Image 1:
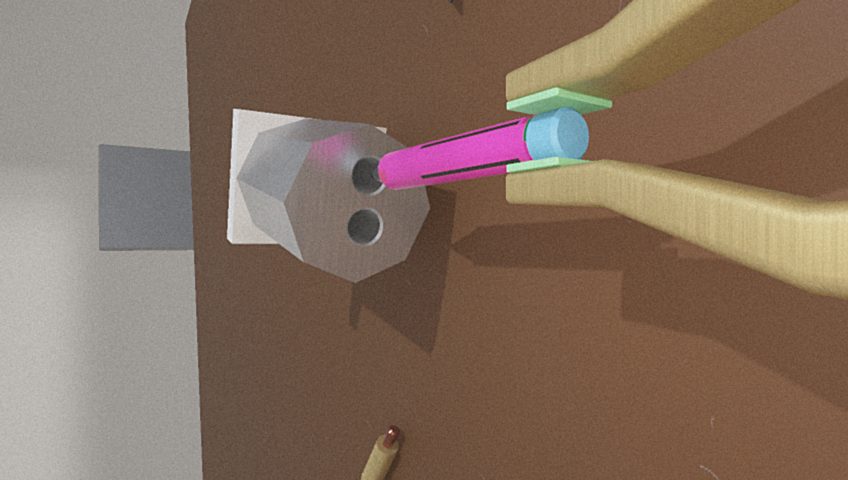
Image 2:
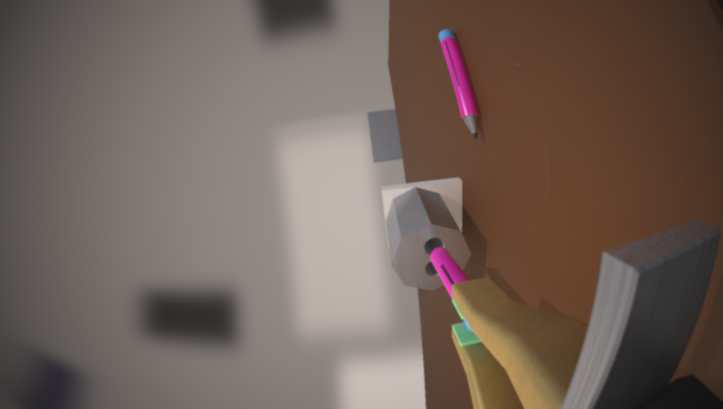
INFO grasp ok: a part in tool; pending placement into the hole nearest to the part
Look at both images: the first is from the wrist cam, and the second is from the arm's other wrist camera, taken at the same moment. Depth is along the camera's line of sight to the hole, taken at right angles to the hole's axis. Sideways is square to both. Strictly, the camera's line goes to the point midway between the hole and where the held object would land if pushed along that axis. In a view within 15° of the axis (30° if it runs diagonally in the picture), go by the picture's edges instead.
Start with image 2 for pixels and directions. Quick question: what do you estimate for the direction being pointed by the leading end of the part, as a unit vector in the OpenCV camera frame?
[0.01, -0.20, 0.98]
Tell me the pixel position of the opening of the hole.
[434, 246]
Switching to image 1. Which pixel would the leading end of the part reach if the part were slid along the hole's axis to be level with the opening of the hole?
[369, 175]
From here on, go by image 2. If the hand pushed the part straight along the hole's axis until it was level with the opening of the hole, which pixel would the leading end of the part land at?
[433, 246]
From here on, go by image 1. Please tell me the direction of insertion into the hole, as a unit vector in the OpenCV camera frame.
[-0.52, -0.22, 0.82]
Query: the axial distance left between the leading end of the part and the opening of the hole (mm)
1.9 mm
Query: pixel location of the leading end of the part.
[371, 175]
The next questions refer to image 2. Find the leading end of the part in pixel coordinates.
[434, 248]
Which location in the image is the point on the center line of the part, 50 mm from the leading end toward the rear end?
[456, 282]
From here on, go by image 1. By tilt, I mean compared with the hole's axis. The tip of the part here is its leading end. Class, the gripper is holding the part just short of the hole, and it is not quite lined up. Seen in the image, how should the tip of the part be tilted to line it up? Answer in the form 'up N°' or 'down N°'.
up 12.7°
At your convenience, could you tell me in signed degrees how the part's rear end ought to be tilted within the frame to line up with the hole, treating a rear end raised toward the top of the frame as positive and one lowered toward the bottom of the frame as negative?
-12.7°
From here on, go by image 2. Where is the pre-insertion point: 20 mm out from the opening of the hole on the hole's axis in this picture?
[440, 264]
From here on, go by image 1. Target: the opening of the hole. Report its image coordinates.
[370, 175]
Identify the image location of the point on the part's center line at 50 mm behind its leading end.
[463, 156]
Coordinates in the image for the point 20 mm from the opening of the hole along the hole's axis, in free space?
[398, 183]
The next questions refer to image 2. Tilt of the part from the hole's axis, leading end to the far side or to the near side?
far side
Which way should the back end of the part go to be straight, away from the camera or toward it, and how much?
Away from the camera, 11.5 degrees.
